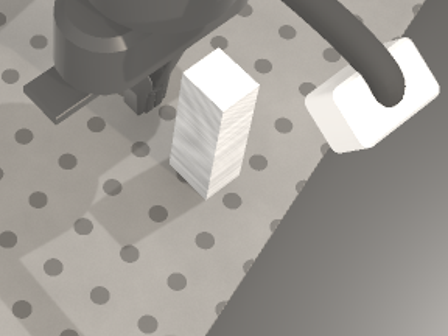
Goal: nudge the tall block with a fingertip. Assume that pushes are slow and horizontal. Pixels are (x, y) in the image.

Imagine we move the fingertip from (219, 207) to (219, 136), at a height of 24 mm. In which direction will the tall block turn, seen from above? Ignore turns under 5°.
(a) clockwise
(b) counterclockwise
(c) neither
b
